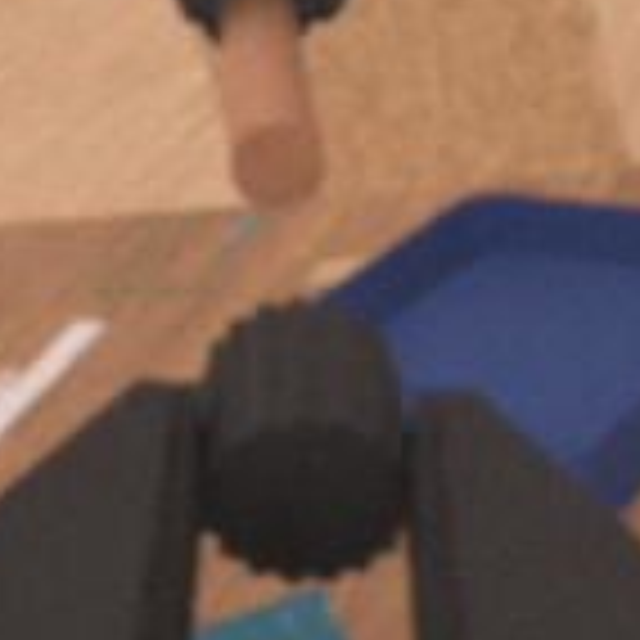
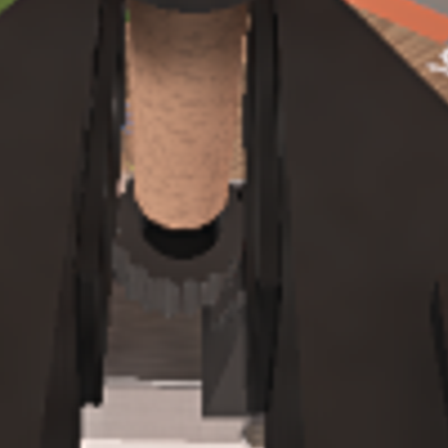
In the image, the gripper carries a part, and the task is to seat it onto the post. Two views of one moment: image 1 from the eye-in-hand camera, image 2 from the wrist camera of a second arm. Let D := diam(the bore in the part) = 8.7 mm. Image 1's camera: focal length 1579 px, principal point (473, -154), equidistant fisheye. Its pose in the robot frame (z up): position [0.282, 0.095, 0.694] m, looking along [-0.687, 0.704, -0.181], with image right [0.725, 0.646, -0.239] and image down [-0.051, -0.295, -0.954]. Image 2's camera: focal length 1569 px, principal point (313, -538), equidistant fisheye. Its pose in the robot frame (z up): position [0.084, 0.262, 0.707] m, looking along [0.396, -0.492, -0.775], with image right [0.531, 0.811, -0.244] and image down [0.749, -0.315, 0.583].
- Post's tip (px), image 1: (278, 167)
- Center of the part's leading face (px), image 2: (180, 221)
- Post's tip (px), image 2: (181, 185)
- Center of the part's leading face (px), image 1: (300, 379)
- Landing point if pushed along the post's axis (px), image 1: (280, 229)
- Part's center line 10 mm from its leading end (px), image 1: (304, 461)
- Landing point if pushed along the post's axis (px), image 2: (184, 126)

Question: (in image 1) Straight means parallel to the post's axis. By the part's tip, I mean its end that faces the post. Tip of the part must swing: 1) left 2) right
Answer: 1

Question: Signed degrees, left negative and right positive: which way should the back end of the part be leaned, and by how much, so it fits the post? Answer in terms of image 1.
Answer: +3°
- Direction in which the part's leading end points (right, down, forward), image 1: [-0.12, -0.26, 0.96]
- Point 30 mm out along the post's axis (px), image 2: (178, 286)
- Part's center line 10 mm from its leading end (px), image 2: (175, 246)

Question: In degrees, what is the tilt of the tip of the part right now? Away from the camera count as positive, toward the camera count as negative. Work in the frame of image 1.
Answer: -3°

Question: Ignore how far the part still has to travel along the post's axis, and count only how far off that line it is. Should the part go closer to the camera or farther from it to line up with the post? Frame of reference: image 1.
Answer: Closer

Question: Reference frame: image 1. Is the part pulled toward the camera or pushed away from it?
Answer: pushed
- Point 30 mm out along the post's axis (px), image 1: (303, 339)

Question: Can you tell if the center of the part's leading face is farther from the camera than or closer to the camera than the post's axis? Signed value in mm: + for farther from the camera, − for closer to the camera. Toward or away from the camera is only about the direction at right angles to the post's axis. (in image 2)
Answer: 6

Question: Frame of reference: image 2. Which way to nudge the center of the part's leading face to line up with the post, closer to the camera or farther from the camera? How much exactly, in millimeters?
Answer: 6 mm closer
